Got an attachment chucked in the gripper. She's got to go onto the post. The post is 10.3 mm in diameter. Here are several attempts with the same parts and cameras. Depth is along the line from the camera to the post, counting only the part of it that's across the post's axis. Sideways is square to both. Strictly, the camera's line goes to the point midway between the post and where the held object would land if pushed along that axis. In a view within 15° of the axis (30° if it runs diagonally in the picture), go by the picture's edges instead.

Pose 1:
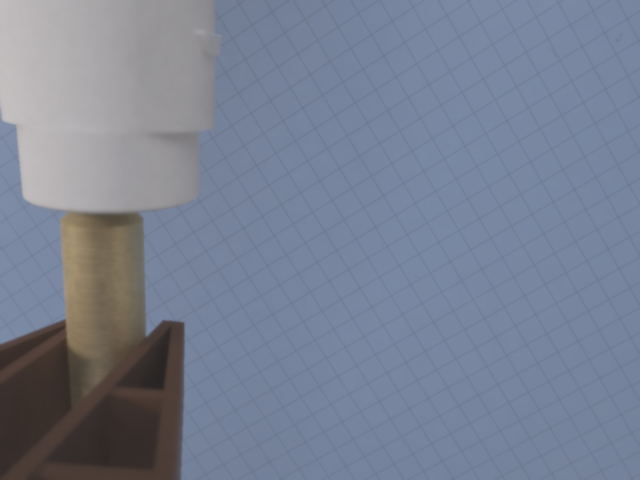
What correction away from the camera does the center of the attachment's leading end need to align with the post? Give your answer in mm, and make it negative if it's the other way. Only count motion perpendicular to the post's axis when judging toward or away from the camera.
1
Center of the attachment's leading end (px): (115, 194)
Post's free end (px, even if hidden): (102, 208)
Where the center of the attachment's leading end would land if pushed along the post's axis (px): (116, 208)

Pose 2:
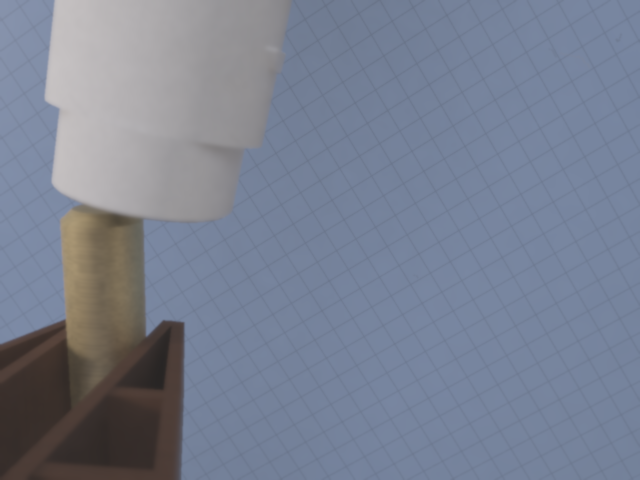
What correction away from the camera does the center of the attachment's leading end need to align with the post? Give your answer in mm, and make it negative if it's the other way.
6
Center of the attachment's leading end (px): (146, 195)
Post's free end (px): (102, 208)
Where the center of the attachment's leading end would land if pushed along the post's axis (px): (146, 216)

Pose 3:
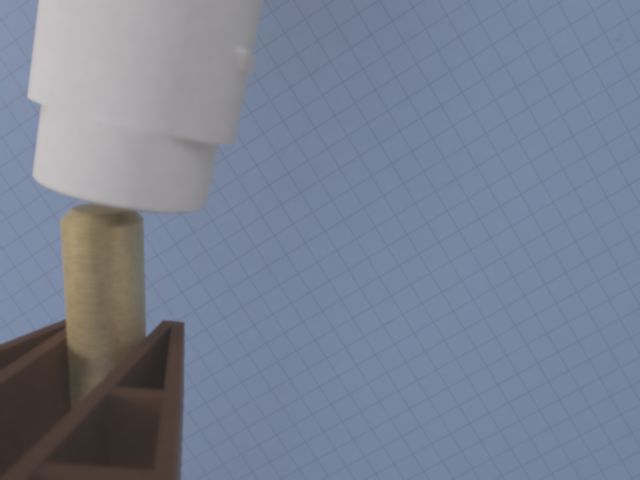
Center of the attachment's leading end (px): (123, 189)
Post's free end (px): (102, 208)
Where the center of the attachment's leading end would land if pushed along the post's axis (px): (124, 209)

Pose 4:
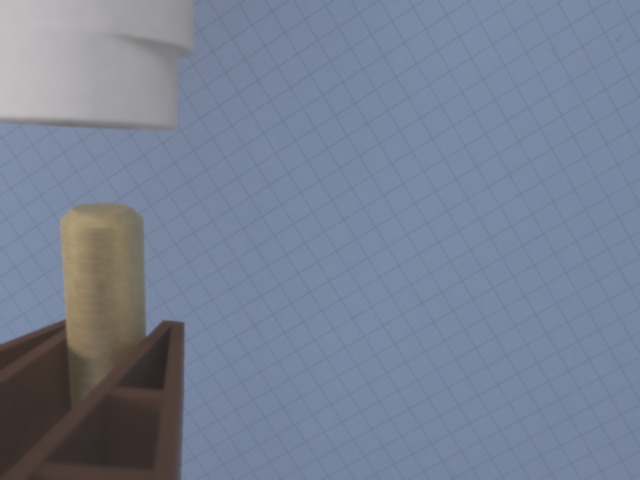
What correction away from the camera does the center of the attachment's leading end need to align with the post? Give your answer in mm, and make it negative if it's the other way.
3
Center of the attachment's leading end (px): (87, 125)
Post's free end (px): (102, 208)
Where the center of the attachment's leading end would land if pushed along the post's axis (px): (91, 212)

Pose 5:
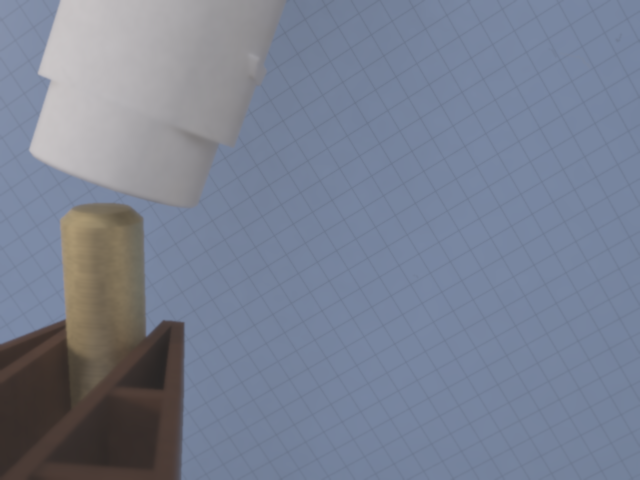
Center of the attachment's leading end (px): (117, 179)
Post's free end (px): (102, 208)
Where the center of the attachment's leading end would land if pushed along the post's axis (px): (118, 208)

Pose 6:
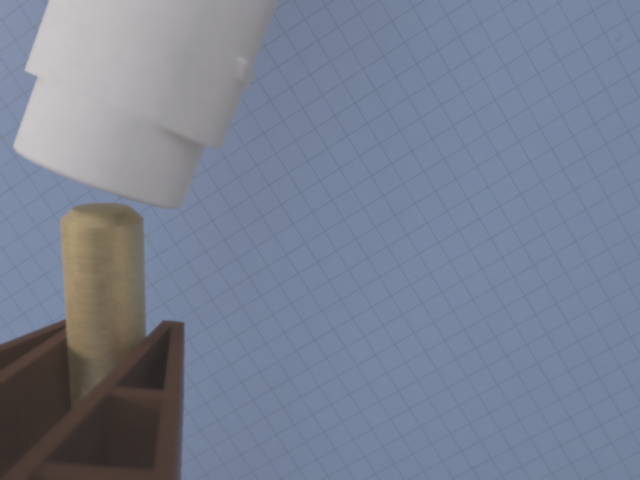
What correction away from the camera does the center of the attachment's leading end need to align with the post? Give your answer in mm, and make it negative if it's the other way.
0
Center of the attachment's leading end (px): (101, 178)
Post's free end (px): (102, 208)
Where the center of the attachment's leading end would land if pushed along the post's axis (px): (103, 207)

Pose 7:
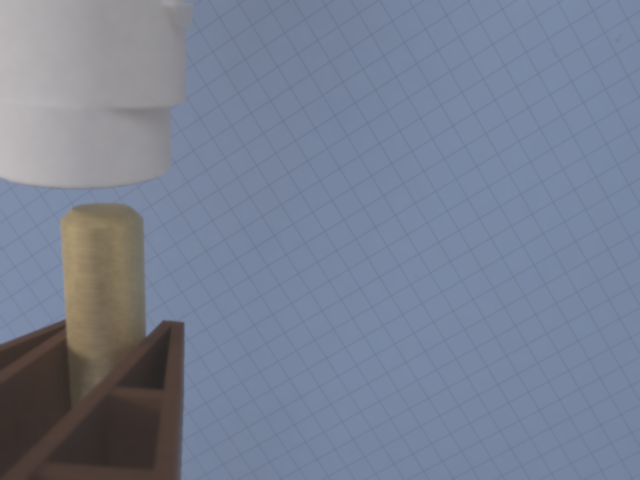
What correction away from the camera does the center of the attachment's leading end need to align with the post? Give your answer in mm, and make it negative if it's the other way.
-1
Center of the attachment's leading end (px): (85, 165)
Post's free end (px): (102, 208)
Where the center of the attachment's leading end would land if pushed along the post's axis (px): (87, 207)

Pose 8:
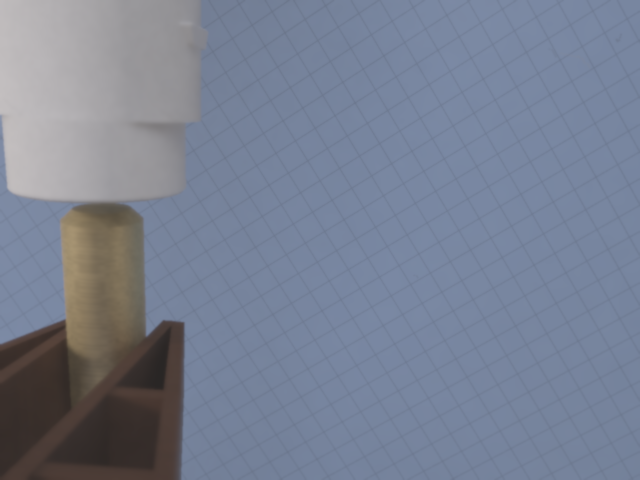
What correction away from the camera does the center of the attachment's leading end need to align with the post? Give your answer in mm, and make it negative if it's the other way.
0
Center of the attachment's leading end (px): (101, 188)
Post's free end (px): (102, 208)
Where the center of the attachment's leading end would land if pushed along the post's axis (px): (102, 208)
